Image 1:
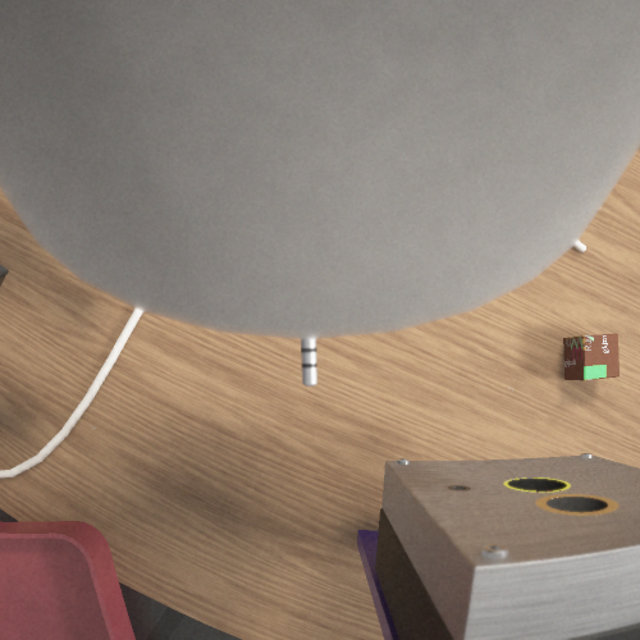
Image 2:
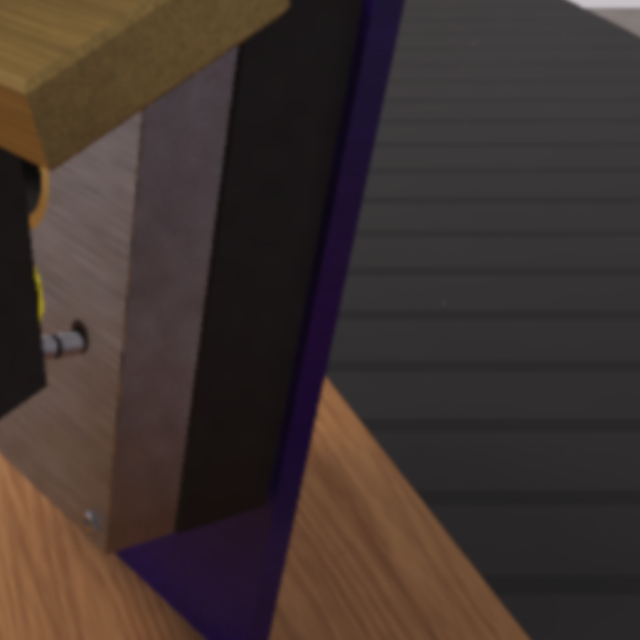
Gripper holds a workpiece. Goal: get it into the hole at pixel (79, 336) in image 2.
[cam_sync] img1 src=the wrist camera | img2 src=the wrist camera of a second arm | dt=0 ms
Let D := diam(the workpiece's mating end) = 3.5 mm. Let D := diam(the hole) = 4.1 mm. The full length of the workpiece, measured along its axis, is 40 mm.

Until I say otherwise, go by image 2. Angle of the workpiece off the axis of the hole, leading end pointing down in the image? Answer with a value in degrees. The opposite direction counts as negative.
+4

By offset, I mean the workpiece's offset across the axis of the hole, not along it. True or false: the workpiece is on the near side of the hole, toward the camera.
True

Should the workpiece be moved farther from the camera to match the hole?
Yes

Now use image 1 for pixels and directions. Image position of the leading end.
(309, 385)

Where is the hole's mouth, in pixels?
(459, 488)

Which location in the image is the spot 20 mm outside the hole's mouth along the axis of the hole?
(464, 419)

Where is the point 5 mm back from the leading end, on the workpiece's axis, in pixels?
(309, 363)

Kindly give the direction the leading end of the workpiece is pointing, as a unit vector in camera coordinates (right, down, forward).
[0.03, 1.00, -0.03]

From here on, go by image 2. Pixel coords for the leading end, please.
(77, 343)

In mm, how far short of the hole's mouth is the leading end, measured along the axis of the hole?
29 mm

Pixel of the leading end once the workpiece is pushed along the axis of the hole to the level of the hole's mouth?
(236, 304)

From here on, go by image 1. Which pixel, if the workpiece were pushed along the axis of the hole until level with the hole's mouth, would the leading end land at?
(302, 509)

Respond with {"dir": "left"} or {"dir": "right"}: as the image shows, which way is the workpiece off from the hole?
{"dir": "left"}

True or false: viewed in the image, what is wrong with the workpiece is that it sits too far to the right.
False
